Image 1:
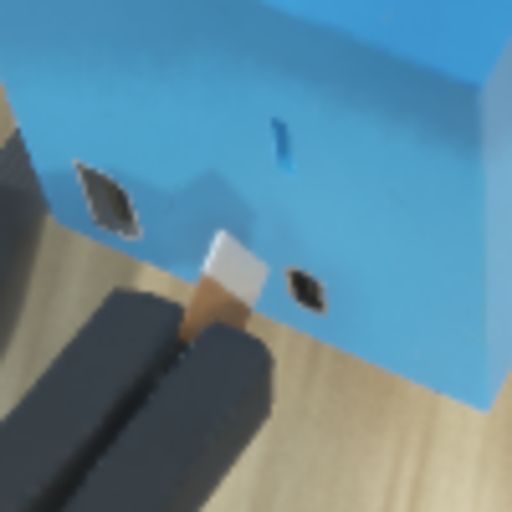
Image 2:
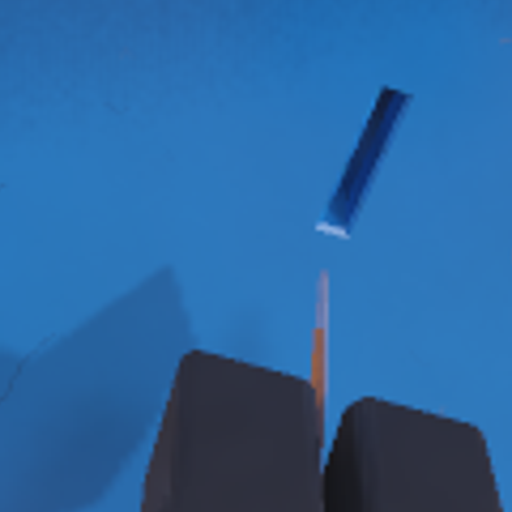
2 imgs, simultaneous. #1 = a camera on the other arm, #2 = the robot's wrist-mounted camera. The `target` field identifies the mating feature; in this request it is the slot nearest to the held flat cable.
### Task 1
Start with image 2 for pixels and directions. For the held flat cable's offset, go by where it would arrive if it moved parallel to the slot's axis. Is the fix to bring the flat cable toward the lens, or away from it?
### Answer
Toward the lens, 5 mm.
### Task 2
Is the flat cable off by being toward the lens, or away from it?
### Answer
Away from the lens, 5 mm.
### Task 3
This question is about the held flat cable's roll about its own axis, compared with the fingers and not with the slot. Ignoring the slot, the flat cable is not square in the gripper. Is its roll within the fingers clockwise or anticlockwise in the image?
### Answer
Anticlockwise
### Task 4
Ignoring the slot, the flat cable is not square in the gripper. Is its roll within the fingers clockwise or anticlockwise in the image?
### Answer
Anticlockwise
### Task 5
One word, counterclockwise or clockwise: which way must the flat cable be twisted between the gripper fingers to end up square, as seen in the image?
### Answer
clockwise
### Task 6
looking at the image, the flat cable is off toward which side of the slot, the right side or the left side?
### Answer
the left side
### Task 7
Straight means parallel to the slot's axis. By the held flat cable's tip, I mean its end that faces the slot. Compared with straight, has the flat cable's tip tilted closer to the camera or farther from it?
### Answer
Closer to the camera.
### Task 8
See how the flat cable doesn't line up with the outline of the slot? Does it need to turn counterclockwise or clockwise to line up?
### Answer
clockwise
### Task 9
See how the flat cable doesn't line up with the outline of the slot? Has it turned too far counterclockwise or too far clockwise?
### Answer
counterclockwise
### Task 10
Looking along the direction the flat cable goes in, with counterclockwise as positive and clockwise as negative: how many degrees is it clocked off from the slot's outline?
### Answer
18.9°
